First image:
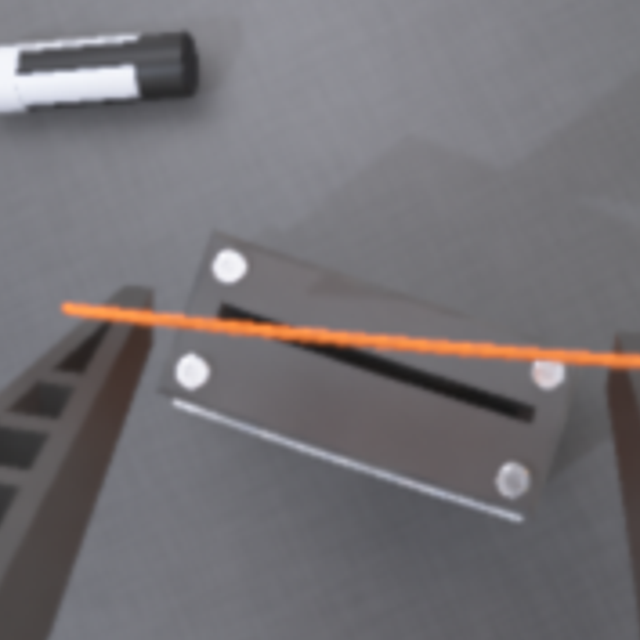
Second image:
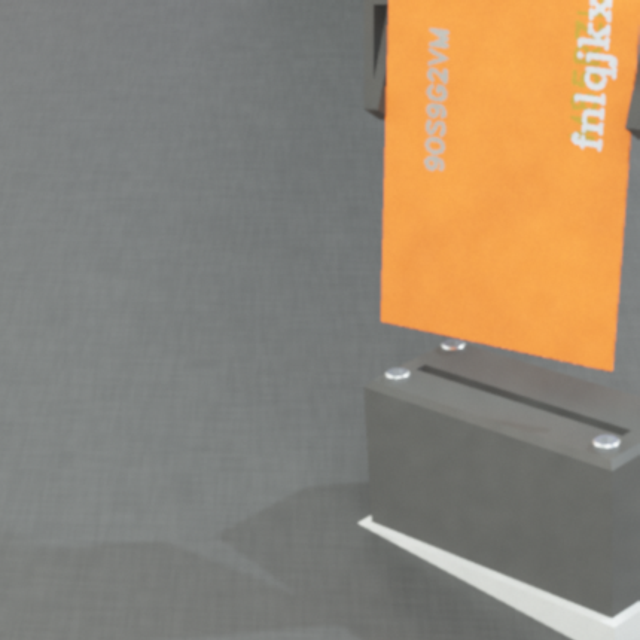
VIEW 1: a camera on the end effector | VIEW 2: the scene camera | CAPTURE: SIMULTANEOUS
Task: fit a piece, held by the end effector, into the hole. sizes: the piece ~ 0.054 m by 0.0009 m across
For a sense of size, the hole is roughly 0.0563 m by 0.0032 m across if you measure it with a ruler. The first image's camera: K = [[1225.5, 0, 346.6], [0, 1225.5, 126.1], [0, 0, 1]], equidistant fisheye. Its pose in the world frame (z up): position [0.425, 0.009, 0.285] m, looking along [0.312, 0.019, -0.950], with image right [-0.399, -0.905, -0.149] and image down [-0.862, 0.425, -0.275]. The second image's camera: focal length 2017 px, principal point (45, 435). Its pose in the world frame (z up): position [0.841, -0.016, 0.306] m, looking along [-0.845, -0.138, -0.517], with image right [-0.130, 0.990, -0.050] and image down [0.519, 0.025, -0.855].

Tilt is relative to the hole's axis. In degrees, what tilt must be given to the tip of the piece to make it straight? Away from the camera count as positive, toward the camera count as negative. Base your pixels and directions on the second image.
+2°
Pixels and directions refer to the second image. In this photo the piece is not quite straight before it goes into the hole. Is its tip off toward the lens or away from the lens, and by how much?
Toward the lens, 2°
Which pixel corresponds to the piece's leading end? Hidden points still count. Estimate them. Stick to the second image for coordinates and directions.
(492, 345)
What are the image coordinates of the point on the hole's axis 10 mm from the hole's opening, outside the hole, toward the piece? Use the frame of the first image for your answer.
(374, 361)
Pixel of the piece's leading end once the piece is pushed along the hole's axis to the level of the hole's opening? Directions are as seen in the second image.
(494, 399)
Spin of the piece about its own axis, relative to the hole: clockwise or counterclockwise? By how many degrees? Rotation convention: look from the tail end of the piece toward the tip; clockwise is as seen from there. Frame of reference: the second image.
counterclockwise, 13°
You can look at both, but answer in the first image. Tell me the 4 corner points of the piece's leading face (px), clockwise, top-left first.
(244, 329), (566, 357), (566, 363), (244, 335)
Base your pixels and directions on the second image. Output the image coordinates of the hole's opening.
(518, 398)
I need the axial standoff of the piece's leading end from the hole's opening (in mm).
13 mm
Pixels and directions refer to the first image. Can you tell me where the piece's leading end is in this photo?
(404, 347)
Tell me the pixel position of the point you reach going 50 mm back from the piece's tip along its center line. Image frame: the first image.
(383, 344)
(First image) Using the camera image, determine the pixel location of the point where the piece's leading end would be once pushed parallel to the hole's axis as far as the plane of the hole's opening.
(403, 352)
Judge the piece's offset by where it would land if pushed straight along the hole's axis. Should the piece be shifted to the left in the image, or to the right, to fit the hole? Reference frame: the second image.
It should be shifted to the right.
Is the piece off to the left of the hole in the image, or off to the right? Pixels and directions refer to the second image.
It's off to the left.
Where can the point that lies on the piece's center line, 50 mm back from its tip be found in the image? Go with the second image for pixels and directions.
(504, 120)
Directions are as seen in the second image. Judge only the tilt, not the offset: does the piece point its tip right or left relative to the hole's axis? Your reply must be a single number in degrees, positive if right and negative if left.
-4
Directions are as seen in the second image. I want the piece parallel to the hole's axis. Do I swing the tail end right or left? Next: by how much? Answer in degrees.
left, 4°
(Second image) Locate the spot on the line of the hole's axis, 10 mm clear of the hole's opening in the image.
(517, 356)
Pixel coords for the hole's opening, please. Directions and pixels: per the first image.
(375, 364)
